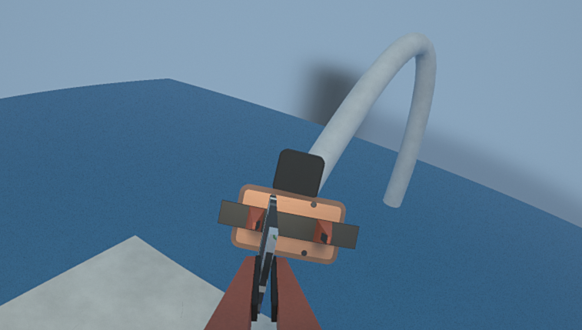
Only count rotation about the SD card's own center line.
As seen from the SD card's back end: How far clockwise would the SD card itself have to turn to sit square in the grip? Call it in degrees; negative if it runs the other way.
-9

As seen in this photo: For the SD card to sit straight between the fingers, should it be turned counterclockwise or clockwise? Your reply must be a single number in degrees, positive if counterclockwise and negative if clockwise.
9

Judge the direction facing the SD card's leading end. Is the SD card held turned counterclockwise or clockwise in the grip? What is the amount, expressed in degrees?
Counterclockwise, 9°

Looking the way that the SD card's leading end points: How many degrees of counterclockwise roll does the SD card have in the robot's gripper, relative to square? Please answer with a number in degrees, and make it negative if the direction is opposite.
-9
